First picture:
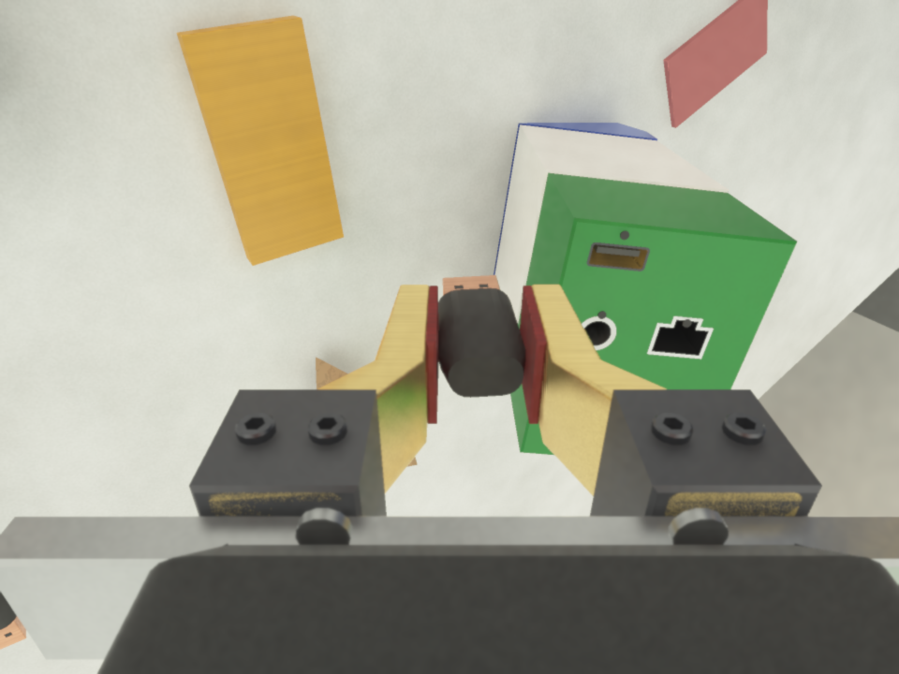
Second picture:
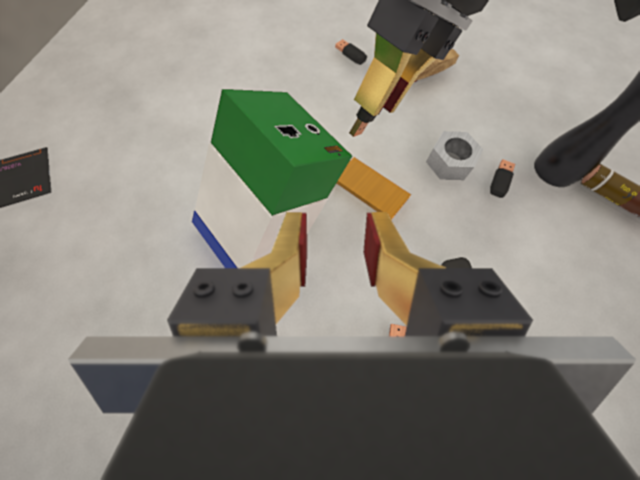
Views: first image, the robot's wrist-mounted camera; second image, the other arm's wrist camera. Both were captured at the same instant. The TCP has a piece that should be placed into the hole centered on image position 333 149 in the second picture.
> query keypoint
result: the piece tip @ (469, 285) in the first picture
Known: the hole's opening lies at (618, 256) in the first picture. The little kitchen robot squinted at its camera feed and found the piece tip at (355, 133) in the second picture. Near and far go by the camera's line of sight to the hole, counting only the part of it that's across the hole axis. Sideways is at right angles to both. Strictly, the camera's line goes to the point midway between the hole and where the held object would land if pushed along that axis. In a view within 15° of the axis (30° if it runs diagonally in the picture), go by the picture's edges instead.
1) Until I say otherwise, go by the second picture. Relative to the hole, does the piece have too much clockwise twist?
No.
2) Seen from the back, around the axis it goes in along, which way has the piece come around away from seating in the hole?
Counterclockwise
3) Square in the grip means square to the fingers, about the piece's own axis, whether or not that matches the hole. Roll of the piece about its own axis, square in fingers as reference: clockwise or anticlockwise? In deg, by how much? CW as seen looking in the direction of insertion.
anticlockwise, 2°
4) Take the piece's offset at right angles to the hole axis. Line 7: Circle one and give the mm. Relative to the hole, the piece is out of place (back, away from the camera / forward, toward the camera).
Back, away from the camera, 32.6 mm
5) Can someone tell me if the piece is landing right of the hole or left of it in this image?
It's landing right of it.
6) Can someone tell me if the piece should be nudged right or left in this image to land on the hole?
It should be nudged left.
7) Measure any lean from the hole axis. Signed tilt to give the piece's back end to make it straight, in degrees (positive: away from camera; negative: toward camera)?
+3°
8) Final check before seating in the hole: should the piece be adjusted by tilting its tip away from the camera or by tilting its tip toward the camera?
It should be adjusted by tilting its tip 3° toward the camera.
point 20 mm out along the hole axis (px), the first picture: (645, 298)
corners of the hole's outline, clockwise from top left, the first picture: (593, 244), (648, 249), (642, 269), (588, 264)
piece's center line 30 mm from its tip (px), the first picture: (481, 353)
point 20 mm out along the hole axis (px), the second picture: (349, 119)
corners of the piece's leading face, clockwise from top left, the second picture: (348, 133), (357, 130), (361, 134), (353, 137)
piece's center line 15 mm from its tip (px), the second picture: (367, 114)
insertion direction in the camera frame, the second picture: [-0.41, 0.63, 0.66]
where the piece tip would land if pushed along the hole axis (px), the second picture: (354, 135)
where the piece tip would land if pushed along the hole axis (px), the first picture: (469, 282)
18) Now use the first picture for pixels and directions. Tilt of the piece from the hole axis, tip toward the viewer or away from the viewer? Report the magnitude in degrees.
away, 1°
